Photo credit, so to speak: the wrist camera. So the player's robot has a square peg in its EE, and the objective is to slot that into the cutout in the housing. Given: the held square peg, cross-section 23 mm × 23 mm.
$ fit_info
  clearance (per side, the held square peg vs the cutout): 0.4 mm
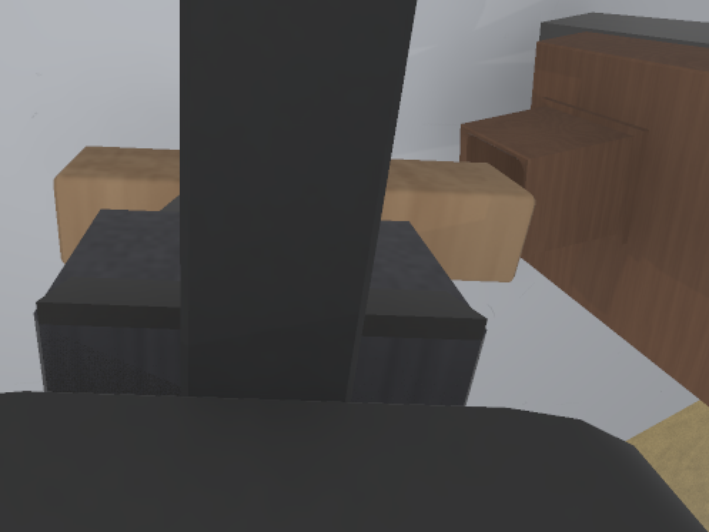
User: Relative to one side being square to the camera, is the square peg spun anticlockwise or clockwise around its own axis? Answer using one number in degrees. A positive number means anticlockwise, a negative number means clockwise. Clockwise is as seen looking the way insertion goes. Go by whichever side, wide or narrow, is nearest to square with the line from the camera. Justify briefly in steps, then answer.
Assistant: Across its tip, its midline runs from [491, 256] to [511, 181]
Square to the camera, that would run from [501, 262] to [500, 178]
So it's rolled about 26° clockwise
=> -26
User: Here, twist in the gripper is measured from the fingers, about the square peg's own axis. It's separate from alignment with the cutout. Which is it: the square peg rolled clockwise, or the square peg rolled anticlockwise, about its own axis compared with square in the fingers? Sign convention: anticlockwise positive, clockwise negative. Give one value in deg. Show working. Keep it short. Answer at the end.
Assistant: Across its tip, its midline runs from [491, 256] to [511, 181]
Square in the fingers, that would run from [491, 256] to [511, 181]
So it's rolled about 0°
=> 0
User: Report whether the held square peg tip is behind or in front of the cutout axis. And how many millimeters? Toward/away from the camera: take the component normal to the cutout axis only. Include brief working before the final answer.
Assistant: Tip at [500, 219], cutout at [488, 186]
Gap along the axis ≈ 6.1 mm
Pushed straight in, it lands at [523, 214]
Its miss has a component of 24.5 px toward the viewer
Scale that way ≈ 2.29 px/mm
Offset = 24.5 / 2.29 = 10.7 mm
=> 10.7 mm in front
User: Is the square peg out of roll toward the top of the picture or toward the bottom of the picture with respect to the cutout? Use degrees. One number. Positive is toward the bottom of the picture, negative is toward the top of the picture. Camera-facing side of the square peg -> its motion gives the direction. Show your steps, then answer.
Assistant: Across its tip, its midline runs from [491, 256] to [511, 181]
Matched to the cutout, that would run from [490, 255] to [512, 181]
So it's rolled about 2° toward the top of the picture
=> -2
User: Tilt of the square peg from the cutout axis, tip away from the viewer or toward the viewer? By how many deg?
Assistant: 1 degree toward
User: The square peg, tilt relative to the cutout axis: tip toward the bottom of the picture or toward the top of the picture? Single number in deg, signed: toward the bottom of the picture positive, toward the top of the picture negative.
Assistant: 15
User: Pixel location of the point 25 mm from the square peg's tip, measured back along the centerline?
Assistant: [401, 215]
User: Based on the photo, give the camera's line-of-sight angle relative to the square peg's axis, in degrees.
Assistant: 60
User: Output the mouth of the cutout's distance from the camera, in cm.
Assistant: 14.6 cm
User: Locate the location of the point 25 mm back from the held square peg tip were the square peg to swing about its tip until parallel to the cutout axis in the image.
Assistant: [406, 241]
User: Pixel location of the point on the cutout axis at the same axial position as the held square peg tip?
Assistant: [467, 191]
